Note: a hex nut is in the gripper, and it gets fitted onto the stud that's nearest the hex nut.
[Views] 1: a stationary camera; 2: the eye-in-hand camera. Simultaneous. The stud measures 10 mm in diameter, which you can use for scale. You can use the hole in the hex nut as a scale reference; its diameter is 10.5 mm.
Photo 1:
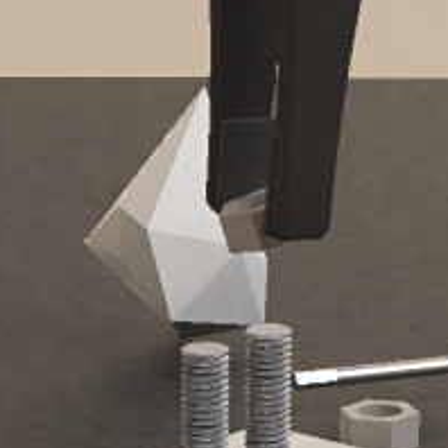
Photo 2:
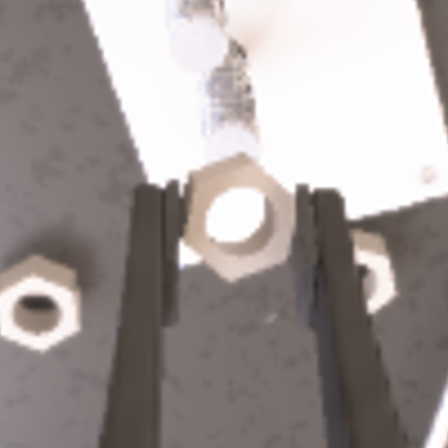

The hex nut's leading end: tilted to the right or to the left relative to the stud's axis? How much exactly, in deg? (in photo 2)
left, 9°
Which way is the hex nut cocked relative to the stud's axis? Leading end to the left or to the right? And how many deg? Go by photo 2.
left, 9°
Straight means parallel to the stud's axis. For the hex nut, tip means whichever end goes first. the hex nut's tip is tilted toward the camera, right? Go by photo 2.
no
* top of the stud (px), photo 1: [268, 329]
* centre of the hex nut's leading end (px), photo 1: [270, 238]
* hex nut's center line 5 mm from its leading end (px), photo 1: [263, 216]
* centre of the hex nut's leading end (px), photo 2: [231, 208]
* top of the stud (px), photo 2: [232, 151]
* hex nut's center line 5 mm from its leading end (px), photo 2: [237, 216]
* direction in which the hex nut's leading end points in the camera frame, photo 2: [-0.15, -0.25, 0.96]
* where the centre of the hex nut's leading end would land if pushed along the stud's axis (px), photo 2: [224, 149]
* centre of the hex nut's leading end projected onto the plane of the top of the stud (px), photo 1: [269, 330]
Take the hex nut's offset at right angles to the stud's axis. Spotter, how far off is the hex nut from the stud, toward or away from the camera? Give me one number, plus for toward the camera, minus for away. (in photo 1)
+1.4 mm
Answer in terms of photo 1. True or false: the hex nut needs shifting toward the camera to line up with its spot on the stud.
False
